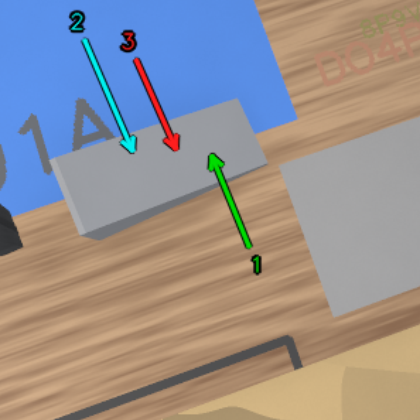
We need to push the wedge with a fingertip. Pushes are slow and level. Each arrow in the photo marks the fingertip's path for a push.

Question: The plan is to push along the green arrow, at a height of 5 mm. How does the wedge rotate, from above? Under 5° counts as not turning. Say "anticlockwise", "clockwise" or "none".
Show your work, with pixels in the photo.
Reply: The push goes from [248, 246] to [212, 156].
In the photo, it goes mostly up.
The center of mass is at [143, 174].
The push's line passes right of the center of mass.
Pushing up, right of the center of mass, turns it counterclockwise.
Answer: anticlockwise
